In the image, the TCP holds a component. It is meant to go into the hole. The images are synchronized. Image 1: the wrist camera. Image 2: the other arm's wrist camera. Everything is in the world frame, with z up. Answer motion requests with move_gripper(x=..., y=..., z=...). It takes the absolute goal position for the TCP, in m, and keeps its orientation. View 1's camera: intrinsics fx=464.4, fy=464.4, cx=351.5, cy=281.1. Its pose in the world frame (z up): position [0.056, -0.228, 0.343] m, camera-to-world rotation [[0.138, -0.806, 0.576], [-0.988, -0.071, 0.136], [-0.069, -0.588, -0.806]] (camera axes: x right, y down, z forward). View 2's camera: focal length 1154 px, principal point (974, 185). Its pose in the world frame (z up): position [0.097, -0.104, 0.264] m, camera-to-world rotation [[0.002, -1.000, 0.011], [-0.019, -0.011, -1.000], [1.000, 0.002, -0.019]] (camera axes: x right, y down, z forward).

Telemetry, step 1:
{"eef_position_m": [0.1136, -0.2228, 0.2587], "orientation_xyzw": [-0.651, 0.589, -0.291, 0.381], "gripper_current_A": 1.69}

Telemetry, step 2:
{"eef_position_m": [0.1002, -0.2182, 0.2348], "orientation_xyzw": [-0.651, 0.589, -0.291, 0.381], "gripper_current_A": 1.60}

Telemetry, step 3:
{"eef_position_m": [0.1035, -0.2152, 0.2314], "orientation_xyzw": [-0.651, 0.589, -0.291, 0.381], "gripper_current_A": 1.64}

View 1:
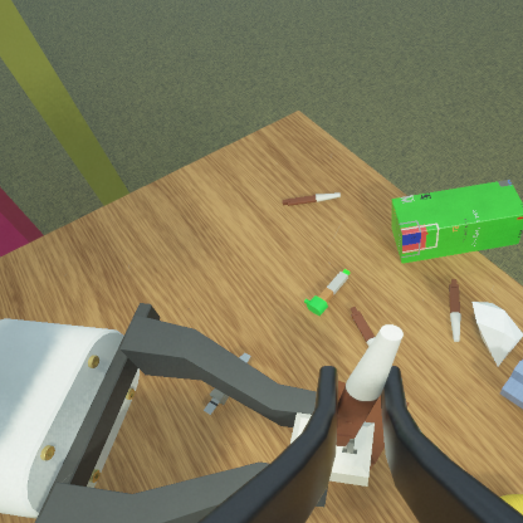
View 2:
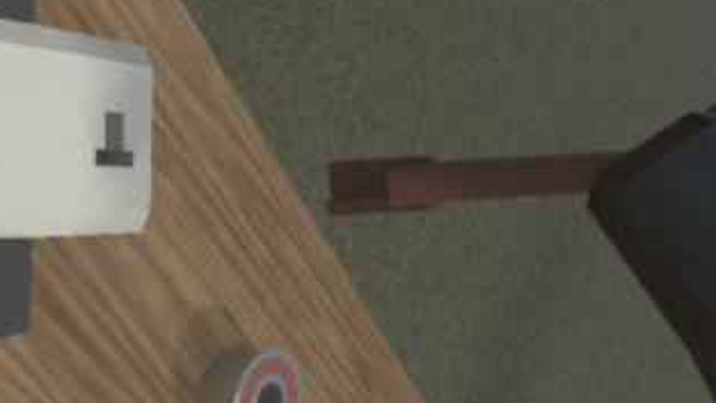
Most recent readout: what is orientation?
[-0.651, 0.589, -0.291, 0.381]
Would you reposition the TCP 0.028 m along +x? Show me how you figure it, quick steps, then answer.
Now at [0.1035, -0.2152, 0.2314]
Move by [0.0280, 0.0000, 0.0000]
x: 0.1035 + 0.0280 = 0.1315
y: -0.2152 + 0.0000 = -0.2152
z: 0.2314 + 0.0000 = 0.2314
So: move_gripper(x=0.1315, y=-0.2152, z=0.2314)
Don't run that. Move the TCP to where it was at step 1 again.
move_gripper(x=0.1136, y=-0.2228, z=0.2587)
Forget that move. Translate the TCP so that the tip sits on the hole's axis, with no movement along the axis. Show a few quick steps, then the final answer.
Now at [0.1035, -0.2152, 0.2314]
Move by [0.0044, -0.0030, -0.0002]
x: 0.1035 + 0.0044 = 0.1079
y: -0.2152 - 0.0030 = -0.2182
z: 0.2314 - 0.0002 = 0.2312
So: move_gripper(x=0.1079, y=-0.2182, z=0.2312)
